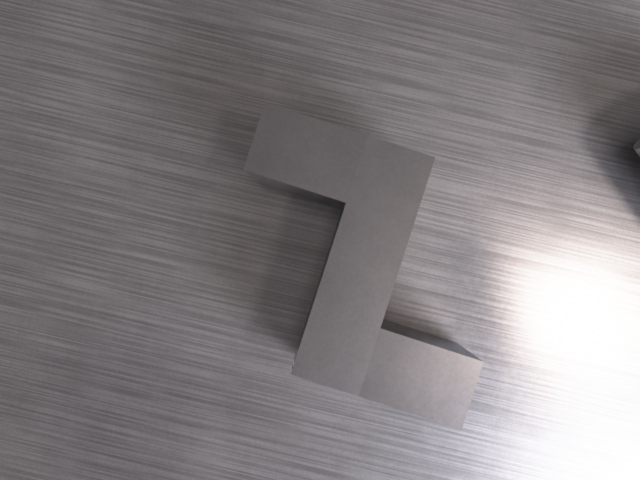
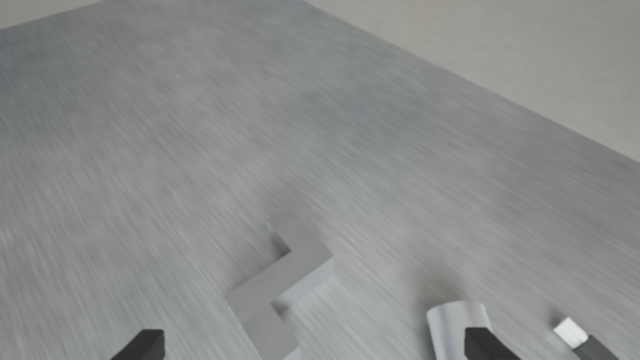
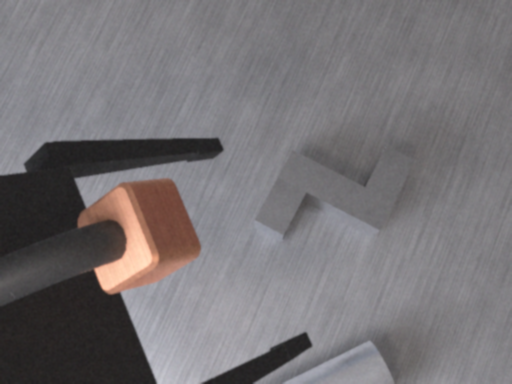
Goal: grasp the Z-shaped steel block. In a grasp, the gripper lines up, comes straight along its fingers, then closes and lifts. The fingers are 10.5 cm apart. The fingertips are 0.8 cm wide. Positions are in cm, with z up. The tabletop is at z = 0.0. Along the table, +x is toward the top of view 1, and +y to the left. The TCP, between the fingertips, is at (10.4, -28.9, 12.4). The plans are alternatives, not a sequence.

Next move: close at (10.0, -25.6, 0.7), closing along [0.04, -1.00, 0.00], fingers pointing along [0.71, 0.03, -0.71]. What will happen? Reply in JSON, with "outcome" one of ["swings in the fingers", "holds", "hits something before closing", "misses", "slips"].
{"outcome": "slips"}

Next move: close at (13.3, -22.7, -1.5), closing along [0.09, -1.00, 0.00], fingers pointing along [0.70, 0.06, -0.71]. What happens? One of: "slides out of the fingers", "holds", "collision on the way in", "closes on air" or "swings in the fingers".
collision on the way in
